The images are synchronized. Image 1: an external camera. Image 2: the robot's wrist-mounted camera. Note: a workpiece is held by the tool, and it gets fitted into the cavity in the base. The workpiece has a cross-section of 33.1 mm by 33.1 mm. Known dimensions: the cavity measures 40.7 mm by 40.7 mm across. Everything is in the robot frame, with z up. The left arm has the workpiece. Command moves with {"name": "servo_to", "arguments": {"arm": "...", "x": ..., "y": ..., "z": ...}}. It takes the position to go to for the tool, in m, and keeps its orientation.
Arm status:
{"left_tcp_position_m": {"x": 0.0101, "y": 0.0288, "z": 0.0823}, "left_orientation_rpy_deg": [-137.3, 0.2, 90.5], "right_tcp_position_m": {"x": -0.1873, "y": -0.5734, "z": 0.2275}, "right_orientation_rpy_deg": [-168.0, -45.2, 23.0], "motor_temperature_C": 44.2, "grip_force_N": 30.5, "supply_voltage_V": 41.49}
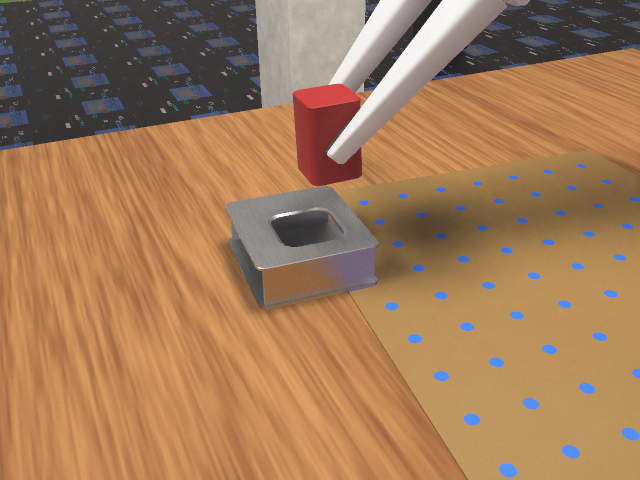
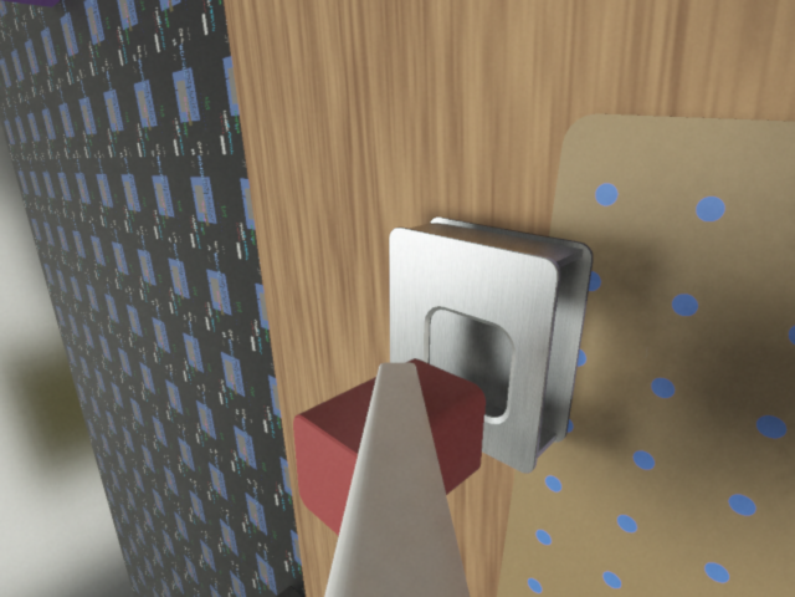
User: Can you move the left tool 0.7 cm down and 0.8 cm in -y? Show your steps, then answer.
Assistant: Now at {"x": 0.0101, "y": 0.0288, "z": 0.0823}
Move by {"x": 0.0000, "y": -0.0080, "z": -0.0070}
x: 0.0101 + 0.0000 = 0.0101
y: 0.0288 - 0.0080 = 0.0208
z: 0.0823 - 0.0070 = 0.0753
Answer: {"name": "servo_to", "arguments": {"arm": "left", "x": 0.0101, "y": 0.0208, "z": 0.0753}}
